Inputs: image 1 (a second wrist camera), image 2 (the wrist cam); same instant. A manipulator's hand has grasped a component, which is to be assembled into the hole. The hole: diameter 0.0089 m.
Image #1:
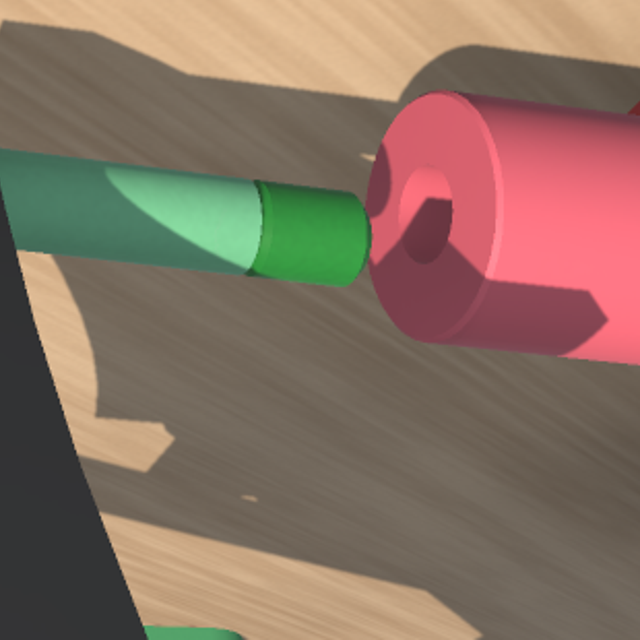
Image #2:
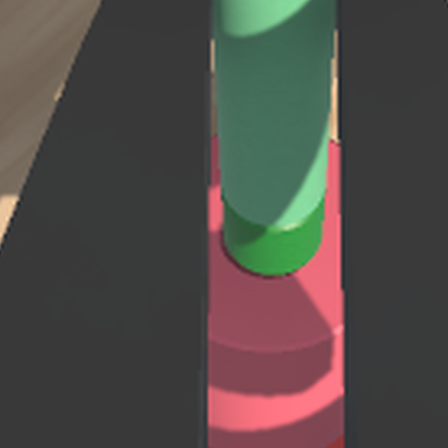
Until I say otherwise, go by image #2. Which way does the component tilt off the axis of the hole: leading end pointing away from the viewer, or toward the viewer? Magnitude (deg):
0°

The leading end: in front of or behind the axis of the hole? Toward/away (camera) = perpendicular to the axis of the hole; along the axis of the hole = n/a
in front

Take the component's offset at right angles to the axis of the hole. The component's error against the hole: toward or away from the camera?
Toward
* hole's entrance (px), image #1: (424, 214)
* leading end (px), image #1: (354, 240)
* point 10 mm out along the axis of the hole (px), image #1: (319, 201)
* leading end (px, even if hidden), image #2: (273, 234)
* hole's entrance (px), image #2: (268, 232)
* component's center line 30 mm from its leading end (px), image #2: (274, 47)
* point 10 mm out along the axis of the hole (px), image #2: (269, 182)
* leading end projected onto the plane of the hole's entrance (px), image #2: (272, 272)
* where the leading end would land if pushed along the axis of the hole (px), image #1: (437, 249)
